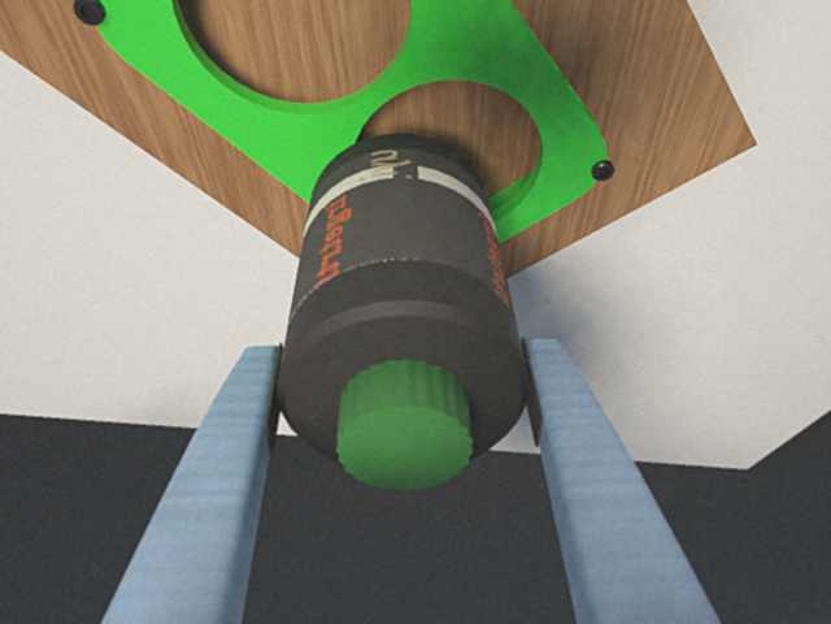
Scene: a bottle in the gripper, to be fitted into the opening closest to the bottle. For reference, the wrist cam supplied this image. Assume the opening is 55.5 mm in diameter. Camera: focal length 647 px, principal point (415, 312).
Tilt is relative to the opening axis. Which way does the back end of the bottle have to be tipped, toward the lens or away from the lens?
Away from the lens
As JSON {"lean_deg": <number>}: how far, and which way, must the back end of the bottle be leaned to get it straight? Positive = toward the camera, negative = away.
{"lean_deg": -11}
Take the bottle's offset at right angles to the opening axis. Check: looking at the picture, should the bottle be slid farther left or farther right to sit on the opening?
Farther right
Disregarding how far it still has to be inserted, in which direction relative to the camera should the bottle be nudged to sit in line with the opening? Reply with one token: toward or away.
toward
